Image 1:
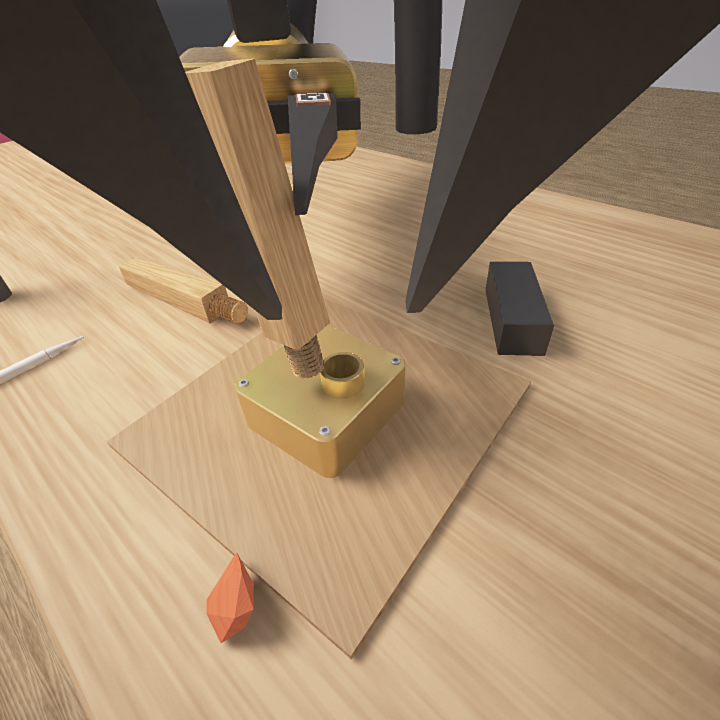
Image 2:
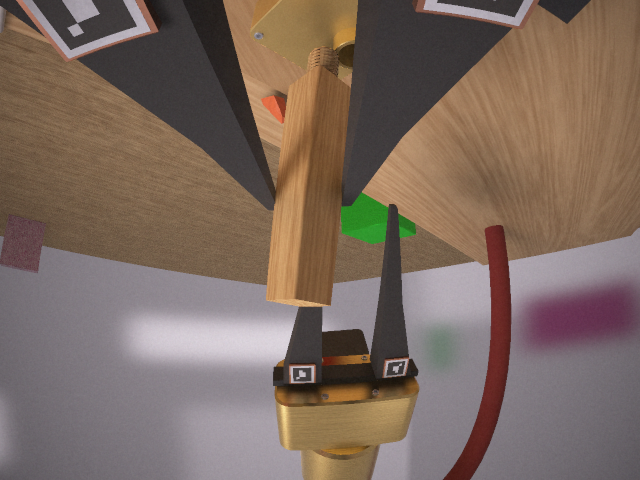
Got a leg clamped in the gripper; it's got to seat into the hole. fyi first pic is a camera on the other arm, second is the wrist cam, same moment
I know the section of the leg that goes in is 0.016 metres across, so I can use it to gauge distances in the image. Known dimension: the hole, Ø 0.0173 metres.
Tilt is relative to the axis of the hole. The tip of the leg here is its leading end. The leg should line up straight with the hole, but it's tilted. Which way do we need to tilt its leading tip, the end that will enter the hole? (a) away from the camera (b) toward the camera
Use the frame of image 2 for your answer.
b
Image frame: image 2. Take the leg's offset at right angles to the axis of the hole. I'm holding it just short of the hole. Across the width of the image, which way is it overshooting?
To the left.
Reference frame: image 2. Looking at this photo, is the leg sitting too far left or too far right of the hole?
It's sitting too far left.
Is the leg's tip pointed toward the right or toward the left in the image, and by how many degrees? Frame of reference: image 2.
Toward the right, 5°
